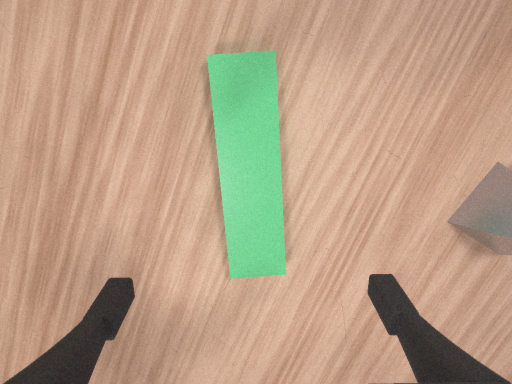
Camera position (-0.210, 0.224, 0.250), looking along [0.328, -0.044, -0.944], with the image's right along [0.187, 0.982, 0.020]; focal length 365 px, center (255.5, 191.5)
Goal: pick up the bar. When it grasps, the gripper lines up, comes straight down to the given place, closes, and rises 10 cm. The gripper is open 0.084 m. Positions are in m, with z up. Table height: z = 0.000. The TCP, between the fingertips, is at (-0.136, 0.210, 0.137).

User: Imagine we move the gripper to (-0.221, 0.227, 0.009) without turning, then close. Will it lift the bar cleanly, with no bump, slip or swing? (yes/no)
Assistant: no
